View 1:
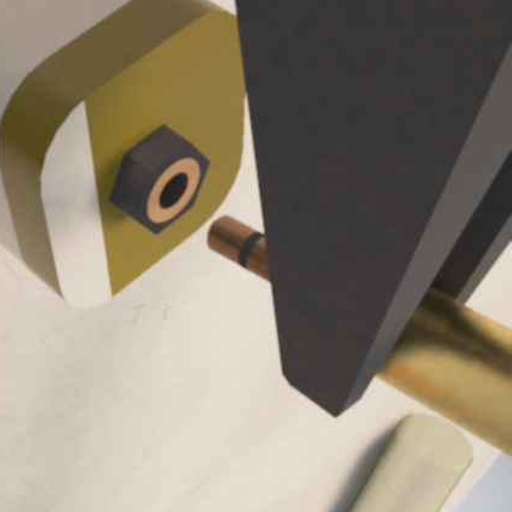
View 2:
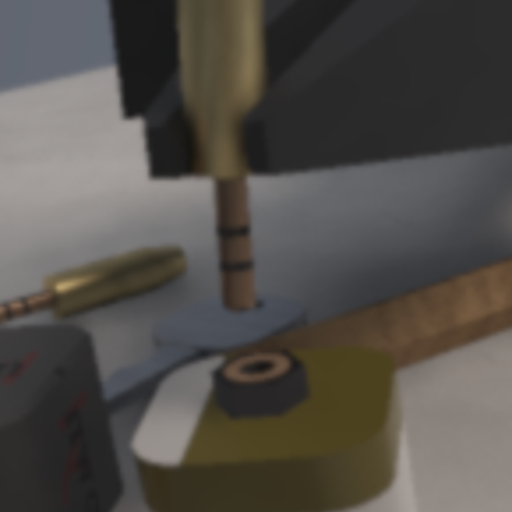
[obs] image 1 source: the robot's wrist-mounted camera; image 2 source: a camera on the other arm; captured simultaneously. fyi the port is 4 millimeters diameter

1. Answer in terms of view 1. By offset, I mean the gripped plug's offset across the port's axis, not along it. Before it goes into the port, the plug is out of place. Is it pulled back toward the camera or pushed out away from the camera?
Pulled back

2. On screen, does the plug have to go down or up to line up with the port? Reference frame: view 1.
Up

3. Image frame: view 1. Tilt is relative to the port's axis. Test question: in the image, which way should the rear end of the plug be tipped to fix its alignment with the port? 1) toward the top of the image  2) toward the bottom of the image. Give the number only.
2

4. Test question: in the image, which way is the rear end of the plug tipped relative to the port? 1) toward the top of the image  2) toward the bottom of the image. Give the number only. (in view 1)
1

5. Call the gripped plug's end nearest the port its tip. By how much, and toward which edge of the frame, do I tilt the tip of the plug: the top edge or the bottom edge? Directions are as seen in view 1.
6° toward the top edge

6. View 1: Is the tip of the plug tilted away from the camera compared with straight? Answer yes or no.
yes

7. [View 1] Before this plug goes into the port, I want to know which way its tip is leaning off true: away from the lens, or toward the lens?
Away from the lens

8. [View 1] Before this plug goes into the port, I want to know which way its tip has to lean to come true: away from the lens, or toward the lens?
Toward the lens
